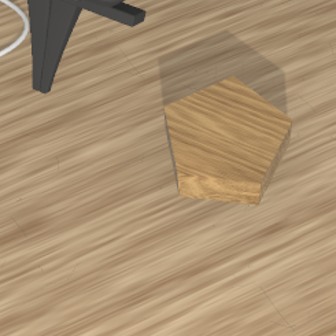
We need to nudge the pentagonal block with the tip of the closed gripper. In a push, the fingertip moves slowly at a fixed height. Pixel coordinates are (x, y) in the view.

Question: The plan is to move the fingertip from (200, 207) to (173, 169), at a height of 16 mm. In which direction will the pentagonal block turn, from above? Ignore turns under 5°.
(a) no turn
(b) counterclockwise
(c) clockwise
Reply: c
